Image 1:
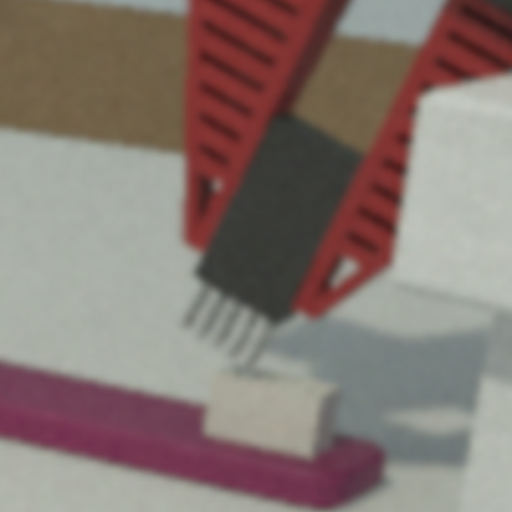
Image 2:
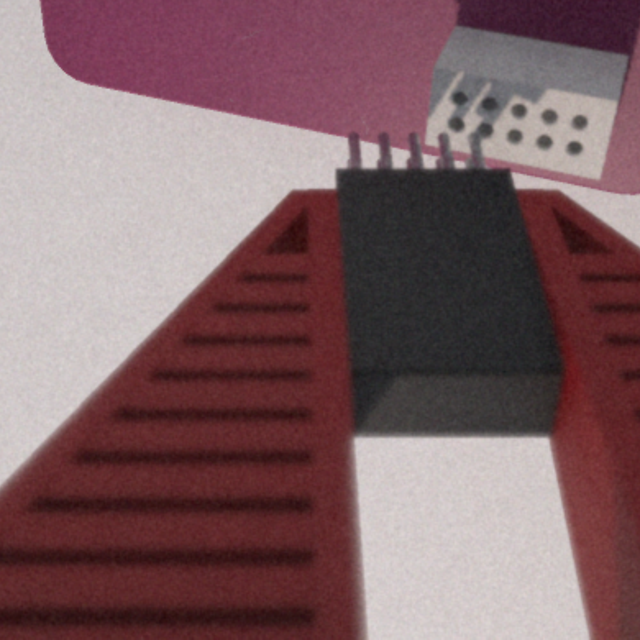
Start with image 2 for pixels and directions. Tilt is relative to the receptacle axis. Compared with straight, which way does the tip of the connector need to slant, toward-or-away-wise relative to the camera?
Toward the camera

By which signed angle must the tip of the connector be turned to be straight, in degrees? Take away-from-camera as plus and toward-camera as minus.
-6°

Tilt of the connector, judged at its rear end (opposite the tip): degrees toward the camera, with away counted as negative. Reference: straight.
6°

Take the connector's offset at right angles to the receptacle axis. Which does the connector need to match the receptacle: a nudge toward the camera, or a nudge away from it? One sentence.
It needs a nudge toward the camera.

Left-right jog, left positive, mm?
-7 mm

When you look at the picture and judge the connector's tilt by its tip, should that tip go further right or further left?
The tip should go further right.

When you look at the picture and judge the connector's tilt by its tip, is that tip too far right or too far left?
The tip is too far left.
